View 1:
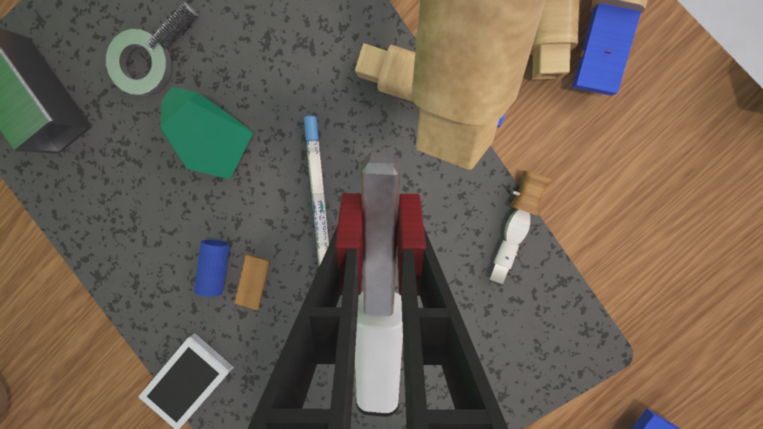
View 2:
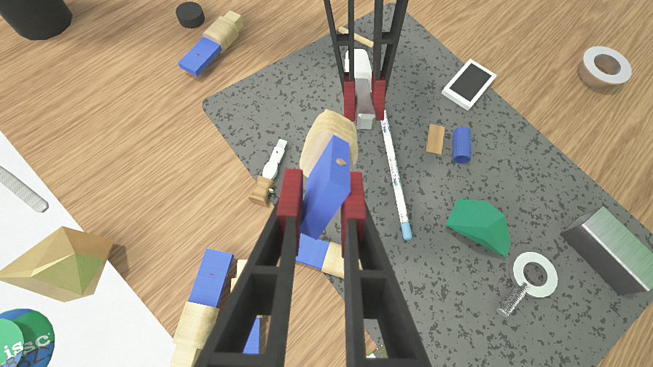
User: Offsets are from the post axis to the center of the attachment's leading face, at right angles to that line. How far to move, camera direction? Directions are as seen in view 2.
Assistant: 1.9 mm away from the camera.

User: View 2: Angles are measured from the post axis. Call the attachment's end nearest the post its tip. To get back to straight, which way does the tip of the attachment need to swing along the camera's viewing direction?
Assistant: Toward the camera

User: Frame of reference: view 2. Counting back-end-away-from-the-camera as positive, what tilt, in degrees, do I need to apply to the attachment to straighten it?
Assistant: 9 degrees

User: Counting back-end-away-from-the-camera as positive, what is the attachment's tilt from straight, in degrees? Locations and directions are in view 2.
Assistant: -9 degrees

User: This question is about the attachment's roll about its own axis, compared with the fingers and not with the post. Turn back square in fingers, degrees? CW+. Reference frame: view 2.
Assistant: -27°

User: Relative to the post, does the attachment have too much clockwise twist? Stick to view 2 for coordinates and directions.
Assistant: Yes.

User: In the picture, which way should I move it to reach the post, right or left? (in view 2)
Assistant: right
